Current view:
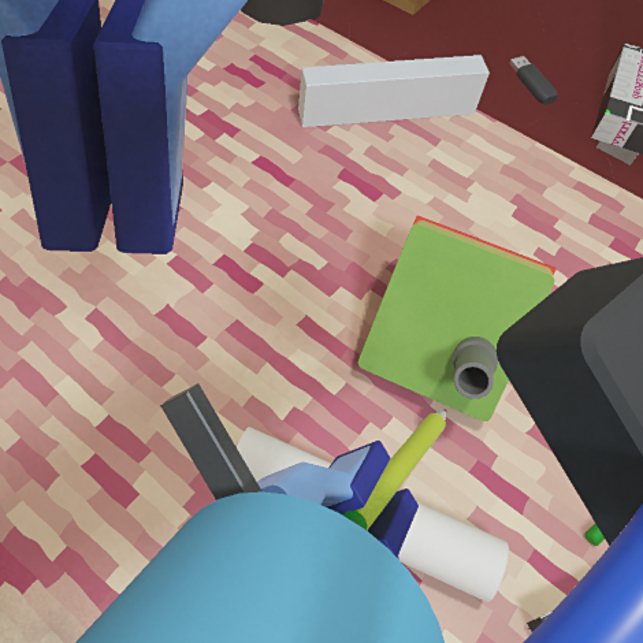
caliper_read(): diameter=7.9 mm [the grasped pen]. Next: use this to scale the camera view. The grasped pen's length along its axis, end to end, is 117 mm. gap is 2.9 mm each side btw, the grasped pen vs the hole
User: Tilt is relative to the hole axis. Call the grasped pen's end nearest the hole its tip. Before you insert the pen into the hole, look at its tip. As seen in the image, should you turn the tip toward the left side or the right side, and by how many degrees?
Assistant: The left side, 10 degrees
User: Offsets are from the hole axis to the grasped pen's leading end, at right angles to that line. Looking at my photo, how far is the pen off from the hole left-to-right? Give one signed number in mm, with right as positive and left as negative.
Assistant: -10.0 mm
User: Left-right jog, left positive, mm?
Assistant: -10.0 mm
